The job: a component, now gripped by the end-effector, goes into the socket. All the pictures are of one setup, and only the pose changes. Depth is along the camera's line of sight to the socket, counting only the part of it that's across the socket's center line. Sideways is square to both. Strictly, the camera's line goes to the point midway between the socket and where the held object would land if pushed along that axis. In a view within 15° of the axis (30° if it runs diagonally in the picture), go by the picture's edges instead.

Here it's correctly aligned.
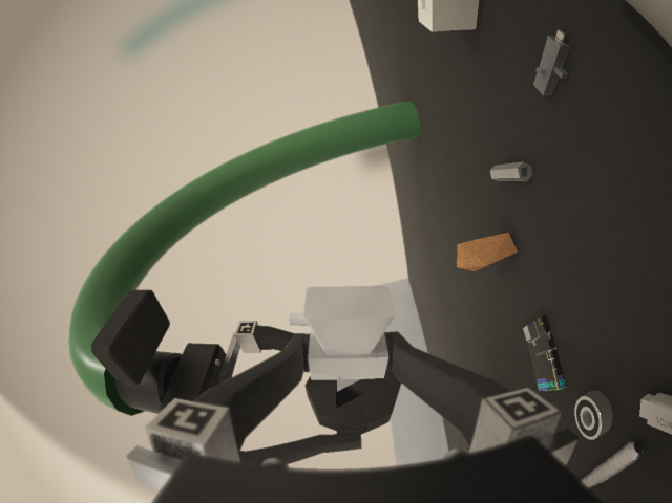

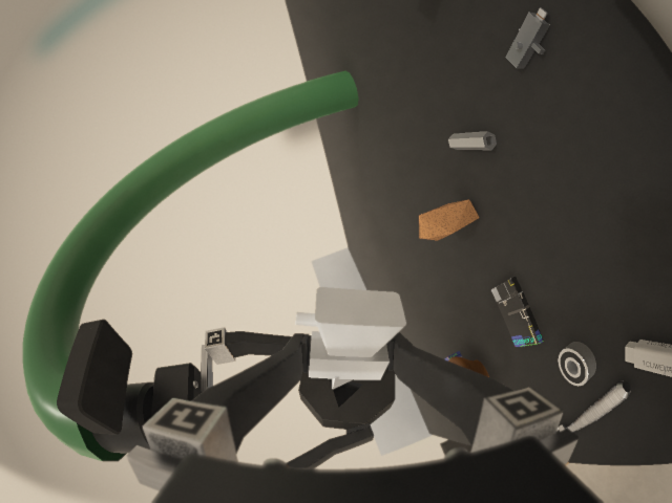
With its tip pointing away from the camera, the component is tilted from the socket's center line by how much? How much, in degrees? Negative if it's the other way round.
-2.3
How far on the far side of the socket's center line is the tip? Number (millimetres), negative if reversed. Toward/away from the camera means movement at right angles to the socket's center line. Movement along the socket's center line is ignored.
4
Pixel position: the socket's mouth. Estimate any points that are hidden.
(343, 389)
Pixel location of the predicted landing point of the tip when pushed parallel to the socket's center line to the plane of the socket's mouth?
(341, 383)
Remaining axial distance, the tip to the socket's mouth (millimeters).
10 mm

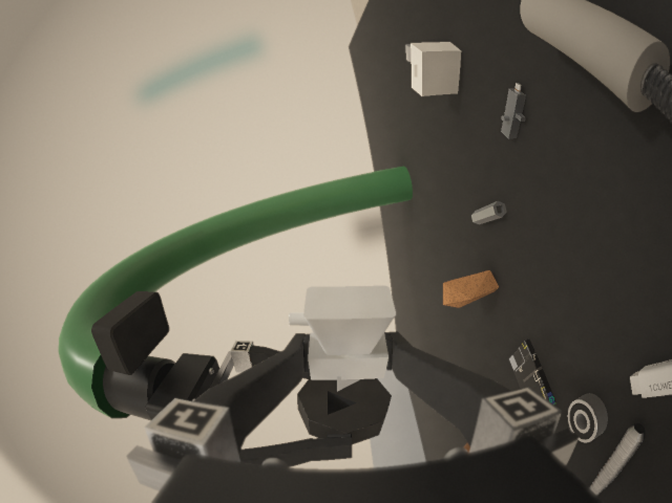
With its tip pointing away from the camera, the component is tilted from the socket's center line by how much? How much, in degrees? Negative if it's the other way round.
15.6
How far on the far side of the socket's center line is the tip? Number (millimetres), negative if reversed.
-3
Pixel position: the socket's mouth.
(337, 402)
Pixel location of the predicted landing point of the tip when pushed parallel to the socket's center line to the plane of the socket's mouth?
(343, 406)
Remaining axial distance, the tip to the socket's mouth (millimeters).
26 mm

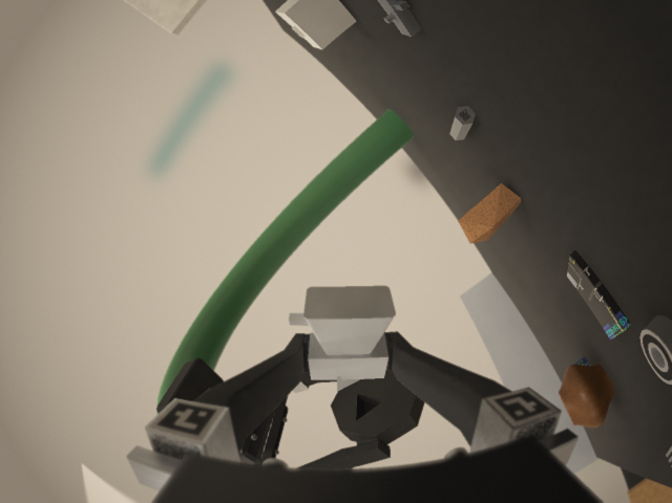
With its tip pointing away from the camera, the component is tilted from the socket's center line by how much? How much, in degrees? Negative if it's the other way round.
22.2
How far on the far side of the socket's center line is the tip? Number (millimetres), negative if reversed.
2
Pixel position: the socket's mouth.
(365, 404)
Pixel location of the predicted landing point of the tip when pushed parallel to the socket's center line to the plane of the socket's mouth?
(365, 401)
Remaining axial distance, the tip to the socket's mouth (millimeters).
27 mm

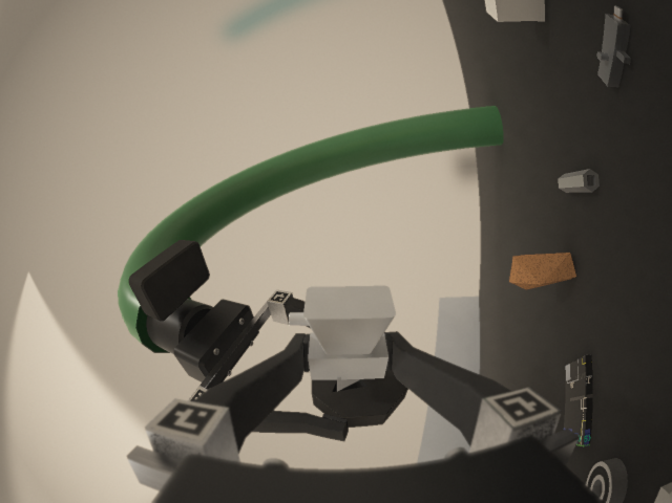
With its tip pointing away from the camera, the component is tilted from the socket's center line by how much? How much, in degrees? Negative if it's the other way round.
0.0
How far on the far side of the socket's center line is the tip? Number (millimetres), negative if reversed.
-2
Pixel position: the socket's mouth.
(348, 380)
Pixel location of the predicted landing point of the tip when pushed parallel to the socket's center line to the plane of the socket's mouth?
(346, 383)
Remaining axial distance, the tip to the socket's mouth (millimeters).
7 mm

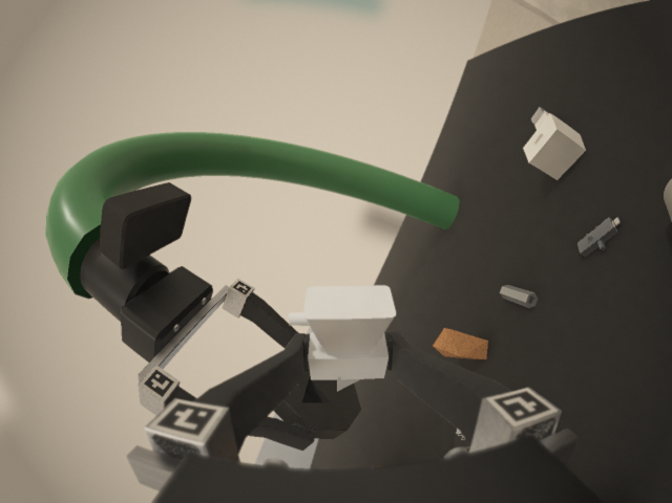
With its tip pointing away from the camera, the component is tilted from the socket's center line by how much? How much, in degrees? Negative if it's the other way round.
25.6
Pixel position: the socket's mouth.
(314, 394)
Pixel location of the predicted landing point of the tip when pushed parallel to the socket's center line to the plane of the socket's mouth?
(321, 399)
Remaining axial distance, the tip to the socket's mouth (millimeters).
28 mm

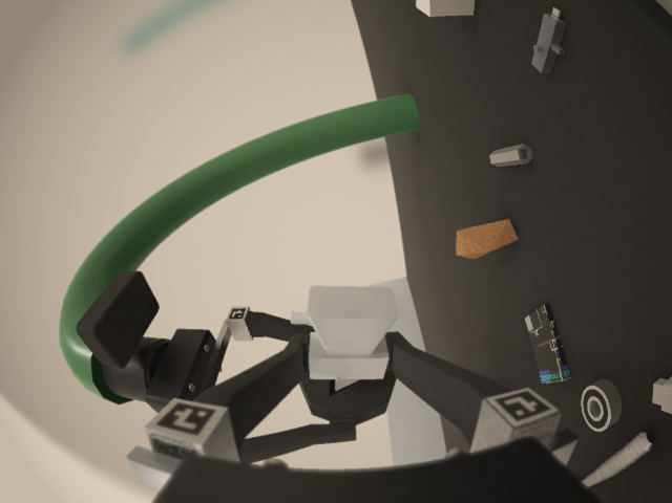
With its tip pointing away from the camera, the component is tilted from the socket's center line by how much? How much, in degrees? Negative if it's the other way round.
-0.1
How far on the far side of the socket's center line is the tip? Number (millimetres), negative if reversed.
-1
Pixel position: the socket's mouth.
(340, 380)
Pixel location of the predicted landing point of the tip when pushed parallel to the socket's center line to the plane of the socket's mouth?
(345, 381)
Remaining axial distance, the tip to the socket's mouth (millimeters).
5 mm
